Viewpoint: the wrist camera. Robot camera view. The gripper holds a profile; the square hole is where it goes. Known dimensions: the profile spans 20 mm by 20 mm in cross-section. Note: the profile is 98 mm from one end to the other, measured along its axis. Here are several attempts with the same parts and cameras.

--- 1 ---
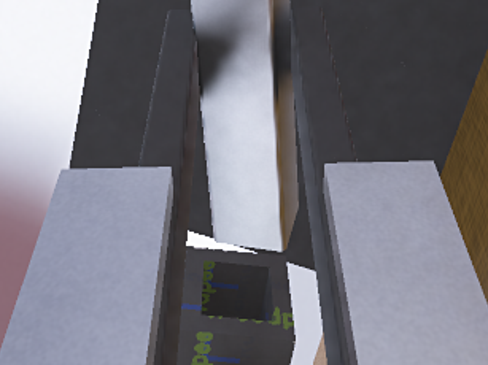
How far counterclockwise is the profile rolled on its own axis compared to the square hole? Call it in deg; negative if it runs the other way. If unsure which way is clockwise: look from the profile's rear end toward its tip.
-17

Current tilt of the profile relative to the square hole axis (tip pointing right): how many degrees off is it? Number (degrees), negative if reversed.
12

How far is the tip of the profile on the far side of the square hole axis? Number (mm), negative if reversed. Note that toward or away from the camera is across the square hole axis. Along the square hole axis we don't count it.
1

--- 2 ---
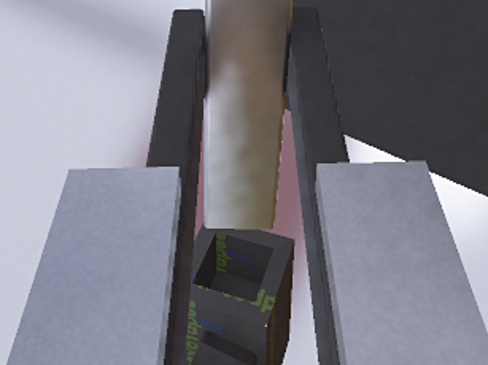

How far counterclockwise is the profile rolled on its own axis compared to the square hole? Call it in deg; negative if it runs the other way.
20

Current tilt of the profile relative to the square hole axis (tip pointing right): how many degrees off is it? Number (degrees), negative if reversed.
-2

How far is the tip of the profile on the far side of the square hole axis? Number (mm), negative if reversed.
-1

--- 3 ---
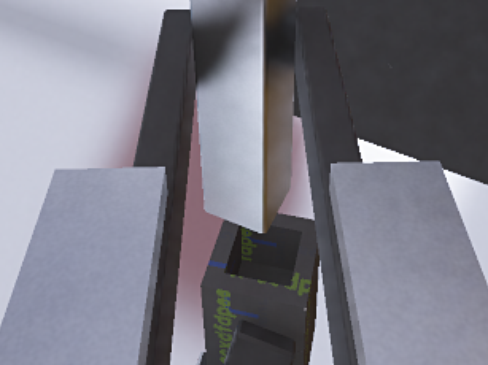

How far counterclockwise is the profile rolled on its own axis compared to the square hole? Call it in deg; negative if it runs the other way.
-12

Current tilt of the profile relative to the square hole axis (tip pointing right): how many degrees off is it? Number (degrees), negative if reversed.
0

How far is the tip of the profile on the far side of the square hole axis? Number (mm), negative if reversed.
2

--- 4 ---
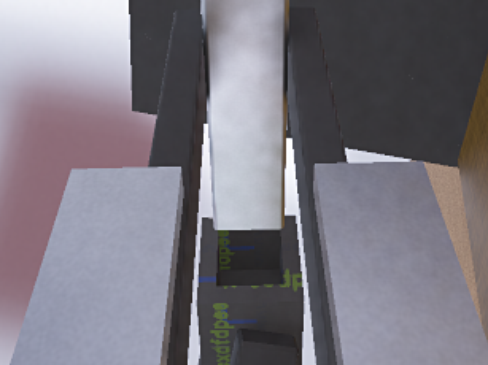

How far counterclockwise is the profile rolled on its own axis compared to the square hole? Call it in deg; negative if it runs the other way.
0

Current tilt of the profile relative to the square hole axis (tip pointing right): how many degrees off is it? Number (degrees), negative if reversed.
0

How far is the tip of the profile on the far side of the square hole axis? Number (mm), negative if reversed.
0

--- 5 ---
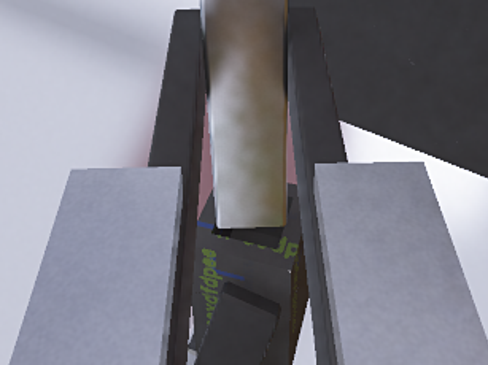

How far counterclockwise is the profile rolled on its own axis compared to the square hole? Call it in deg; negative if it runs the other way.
18

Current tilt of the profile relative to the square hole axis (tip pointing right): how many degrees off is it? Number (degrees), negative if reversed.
1

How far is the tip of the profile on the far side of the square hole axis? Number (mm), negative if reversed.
-3
